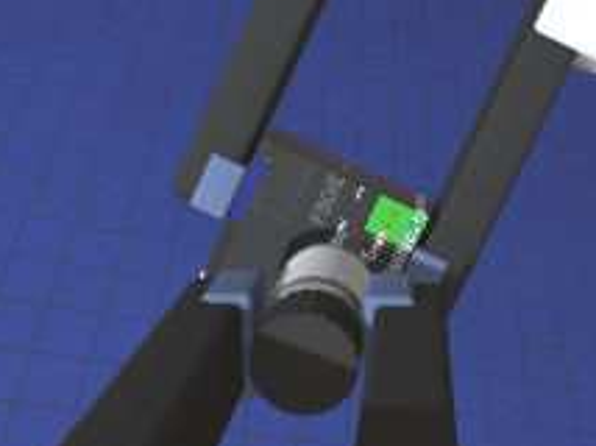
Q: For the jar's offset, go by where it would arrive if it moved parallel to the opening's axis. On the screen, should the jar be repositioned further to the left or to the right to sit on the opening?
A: It should be repositioned further to the left.
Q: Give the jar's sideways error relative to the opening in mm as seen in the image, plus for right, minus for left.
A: +1.6 mm
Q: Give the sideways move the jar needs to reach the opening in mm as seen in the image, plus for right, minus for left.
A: -1.6 mm
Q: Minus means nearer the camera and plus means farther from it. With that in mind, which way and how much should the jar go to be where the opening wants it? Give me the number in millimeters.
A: +1.3 mm
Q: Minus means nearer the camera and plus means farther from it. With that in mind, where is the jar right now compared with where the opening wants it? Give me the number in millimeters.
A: -1.3 mm
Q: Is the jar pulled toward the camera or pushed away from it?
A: pulled
